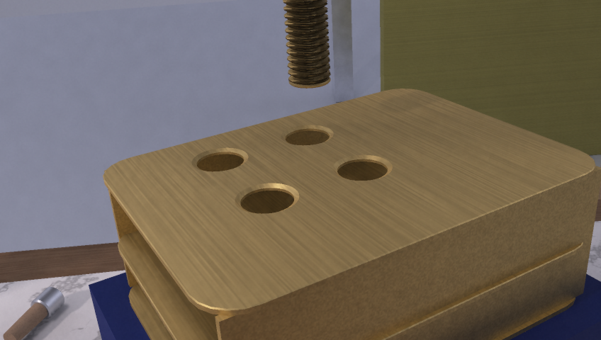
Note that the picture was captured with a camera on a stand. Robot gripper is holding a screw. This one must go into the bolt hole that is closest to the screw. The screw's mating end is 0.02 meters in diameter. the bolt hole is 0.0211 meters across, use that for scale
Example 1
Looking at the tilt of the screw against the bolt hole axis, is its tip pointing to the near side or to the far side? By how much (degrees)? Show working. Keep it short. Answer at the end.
Tip at (309, 82)
30 mm back along its center line: (306, 16)
If it were straight, that would be at (306, 16)
The difference has a component of 0.0 px to the near side
At about 0.49 px/mm, that's 0.0 / 0.49 = 0.0 mm
Its top leans asin(0.0 / 30) = 0° that way
Answer: 0°

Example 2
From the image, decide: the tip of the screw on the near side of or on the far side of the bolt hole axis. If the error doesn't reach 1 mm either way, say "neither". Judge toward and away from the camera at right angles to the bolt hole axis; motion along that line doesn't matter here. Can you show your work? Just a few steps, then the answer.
Tip at (309, 82), bolt hole at (307, 134)
Gap along the axis ≈ 25.0 mm
Pushed straight in, it lands at (312, 132)
Its miss has a component of 2.2 px to the far side
Scale that way ≈ 0.8 px/mm
Offset = 2.2 / 0.8 = 2.8 mm
Answer: far side

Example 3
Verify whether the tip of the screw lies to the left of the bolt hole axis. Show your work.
Tip at (309, 82), bolt hole at (307, 134)
Gap along the axis ≈ 25.0 mm
Pushed straight in, it lands at (312, 132)
Its miss has a component of 5.6 px right
Scale that way ≈ 2.11 px/mm
Offset = 5.6 / 2.11 = 2.7 mm
Answer: no

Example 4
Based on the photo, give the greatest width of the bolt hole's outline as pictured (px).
44 px

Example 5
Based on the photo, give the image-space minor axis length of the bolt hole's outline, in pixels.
17 px

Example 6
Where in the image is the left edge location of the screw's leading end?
(290, 83)

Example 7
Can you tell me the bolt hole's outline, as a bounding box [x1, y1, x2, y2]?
[285, 126, 329, 143]

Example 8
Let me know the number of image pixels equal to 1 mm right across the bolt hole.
2.1

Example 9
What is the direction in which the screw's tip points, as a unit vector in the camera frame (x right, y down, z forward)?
[0.06, 0.90, 0.43]
